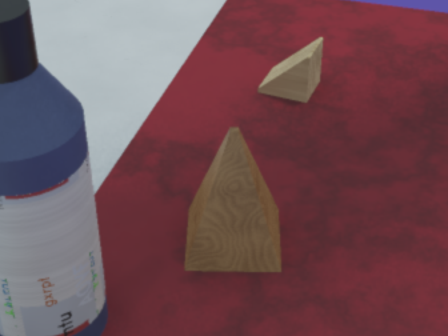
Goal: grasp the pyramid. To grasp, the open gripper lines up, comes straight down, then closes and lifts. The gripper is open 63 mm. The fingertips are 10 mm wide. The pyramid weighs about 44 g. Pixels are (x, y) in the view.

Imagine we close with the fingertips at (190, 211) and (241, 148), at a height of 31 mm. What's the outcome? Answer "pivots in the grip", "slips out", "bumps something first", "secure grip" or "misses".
slips out
